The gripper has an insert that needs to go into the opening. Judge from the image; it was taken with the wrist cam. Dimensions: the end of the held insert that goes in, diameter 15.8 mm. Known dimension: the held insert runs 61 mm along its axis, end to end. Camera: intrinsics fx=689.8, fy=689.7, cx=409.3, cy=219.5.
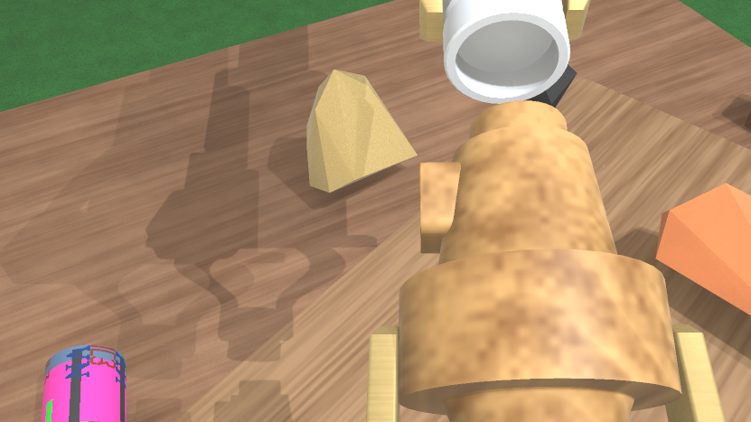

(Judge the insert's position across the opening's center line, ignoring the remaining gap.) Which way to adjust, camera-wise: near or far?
Near.

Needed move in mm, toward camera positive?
6 mm

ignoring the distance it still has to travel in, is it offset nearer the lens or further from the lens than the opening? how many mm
further from the lens, 6 mm

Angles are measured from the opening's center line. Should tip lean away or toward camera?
away

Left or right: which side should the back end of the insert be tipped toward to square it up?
Right
